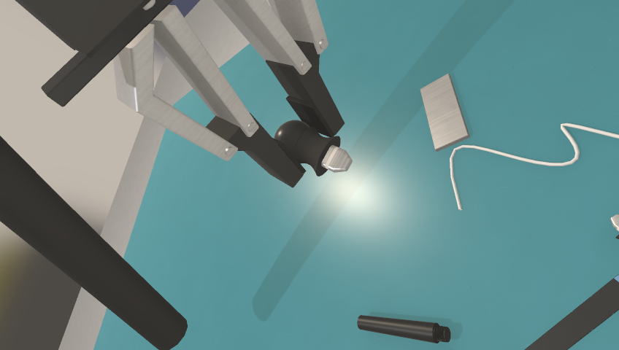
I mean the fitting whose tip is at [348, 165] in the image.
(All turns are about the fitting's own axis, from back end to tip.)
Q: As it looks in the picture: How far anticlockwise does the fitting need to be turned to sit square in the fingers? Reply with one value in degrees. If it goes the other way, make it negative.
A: -14.4
